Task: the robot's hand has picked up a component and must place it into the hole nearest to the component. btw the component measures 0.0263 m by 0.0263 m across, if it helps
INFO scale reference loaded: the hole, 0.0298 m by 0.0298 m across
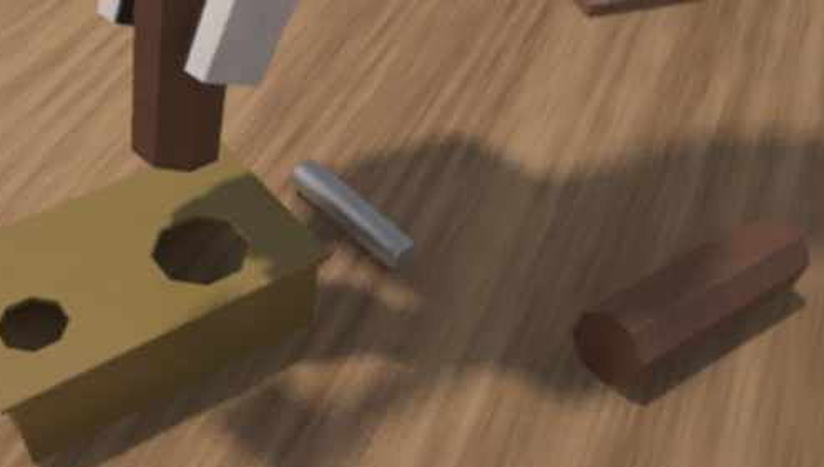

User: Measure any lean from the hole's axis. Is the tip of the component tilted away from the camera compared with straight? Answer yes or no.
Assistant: no

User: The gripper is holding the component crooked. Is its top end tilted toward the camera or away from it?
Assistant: away

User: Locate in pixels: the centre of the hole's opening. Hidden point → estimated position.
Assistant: (200, 248)

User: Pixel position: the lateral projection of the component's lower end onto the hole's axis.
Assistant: (196, 176)

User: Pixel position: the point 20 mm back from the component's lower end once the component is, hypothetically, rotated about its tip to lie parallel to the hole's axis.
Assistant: (171, 87)

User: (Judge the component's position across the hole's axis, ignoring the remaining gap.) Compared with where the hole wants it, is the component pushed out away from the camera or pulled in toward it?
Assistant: Pushed out

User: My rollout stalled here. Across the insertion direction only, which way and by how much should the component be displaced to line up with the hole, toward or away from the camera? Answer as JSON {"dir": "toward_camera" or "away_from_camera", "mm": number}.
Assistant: {"dir": "toward_camera", "mm": 15.1}

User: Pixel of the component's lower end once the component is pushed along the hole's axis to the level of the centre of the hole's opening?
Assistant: (181, 217)

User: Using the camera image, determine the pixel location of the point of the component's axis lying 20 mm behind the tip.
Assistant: (180, 85)

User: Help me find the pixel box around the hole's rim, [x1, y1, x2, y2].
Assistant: [152, 215, 247, 283]

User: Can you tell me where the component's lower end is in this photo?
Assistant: (176, 144)

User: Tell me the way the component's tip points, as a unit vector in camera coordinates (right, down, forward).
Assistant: [-0.13, 0.64, 0.76]

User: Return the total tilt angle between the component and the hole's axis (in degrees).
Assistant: 8
